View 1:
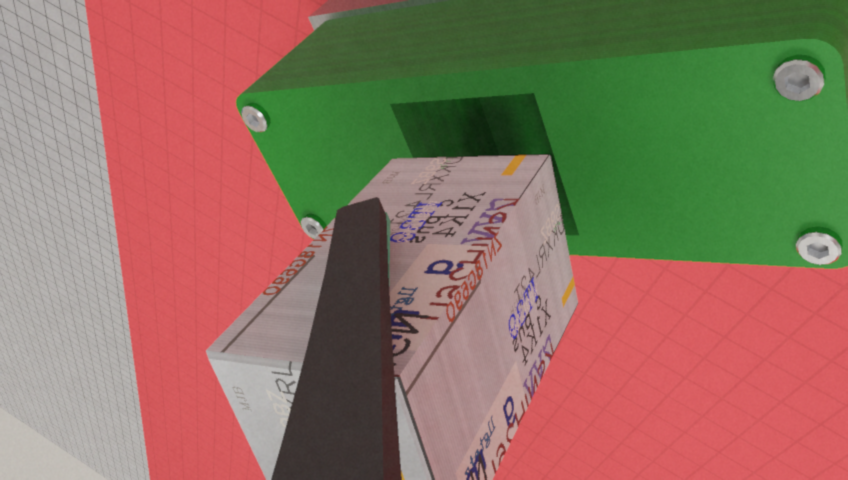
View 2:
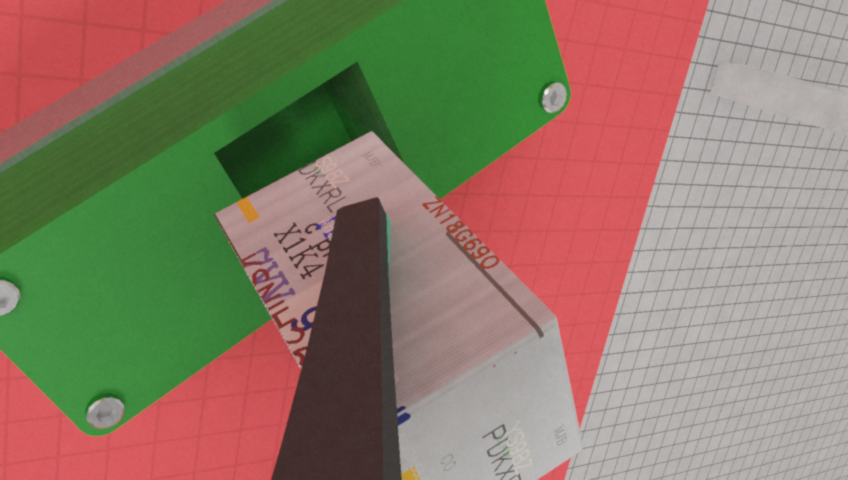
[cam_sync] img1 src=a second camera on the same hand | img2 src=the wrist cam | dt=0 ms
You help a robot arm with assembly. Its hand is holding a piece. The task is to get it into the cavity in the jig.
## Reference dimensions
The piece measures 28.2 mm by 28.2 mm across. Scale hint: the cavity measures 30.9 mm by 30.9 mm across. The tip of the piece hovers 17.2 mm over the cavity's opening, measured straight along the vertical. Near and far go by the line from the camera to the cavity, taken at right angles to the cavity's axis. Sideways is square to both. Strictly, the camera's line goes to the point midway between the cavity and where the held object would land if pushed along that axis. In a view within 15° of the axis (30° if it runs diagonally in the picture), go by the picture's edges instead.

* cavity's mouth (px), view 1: (484, 169)
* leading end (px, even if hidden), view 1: (486, 229)
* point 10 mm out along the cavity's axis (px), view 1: (460, 201)
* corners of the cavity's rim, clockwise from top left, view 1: (389, 103), (534, 93), (579, 235), (444, 230)
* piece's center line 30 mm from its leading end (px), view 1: (409, 339)
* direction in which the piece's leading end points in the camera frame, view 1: [0.43, -0.54, 0.73]
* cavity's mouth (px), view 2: (323, 173)
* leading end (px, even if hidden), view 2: (321, 233)
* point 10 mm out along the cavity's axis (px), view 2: (347, 191)
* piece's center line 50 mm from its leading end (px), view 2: (471, 436)
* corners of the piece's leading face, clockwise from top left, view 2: (218, 213), (367, 134), (409, 250), (279, 323)
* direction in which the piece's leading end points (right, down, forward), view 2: [-0.47, -0.52, 0.72]
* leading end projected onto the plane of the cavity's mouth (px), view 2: (283, 199)
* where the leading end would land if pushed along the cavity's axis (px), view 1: (526, 170)

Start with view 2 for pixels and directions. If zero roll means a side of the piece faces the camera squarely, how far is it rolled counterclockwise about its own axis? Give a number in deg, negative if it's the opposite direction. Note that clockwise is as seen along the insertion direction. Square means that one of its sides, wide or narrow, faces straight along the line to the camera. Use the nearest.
-9

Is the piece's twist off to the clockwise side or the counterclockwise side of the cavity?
clockwise

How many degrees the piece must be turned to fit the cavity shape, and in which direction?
3° counterclockwise

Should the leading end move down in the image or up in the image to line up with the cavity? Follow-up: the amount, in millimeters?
up, 8.5 mm

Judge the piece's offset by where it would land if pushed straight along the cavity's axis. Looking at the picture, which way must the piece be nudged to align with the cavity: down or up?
Up

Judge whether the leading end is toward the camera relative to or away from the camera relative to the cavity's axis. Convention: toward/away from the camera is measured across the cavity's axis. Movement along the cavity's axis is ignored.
toward

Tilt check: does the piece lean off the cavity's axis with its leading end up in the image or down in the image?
up

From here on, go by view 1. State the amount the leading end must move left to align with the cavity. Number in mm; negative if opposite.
6.6

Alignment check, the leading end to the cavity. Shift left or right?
left
